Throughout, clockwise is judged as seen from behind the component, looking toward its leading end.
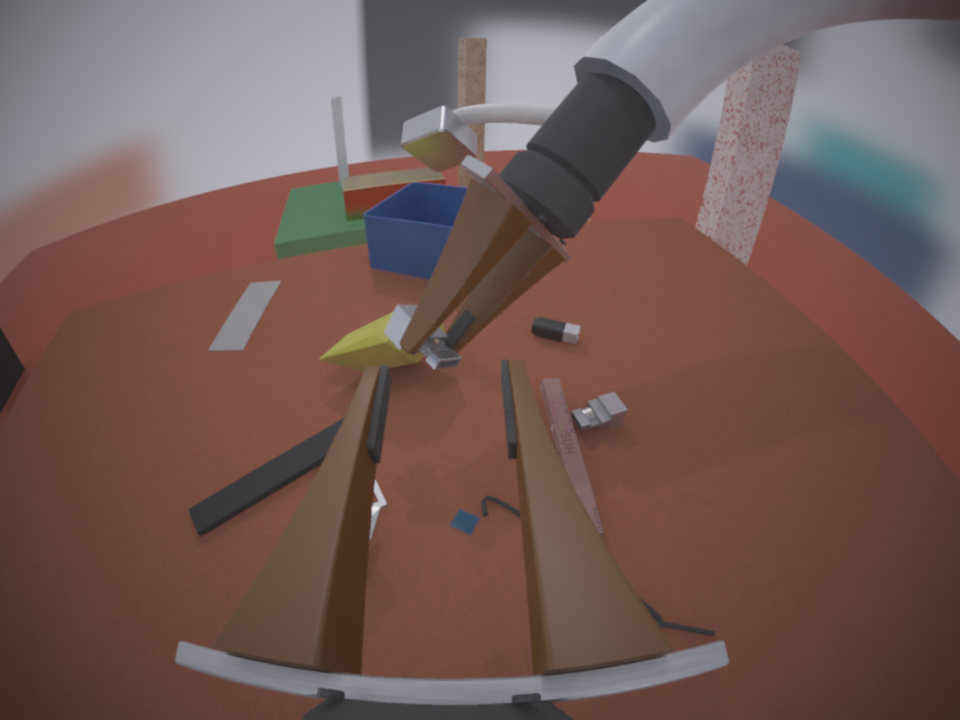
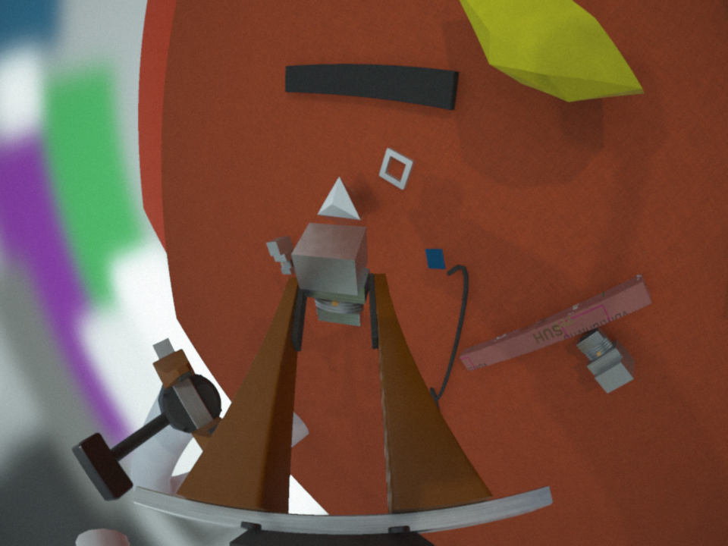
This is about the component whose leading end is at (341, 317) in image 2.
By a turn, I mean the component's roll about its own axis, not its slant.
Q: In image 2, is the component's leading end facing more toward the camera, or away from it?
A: away
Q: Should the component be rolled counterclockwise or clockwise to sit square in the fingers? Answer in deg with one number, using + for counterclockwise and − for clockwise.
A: 13
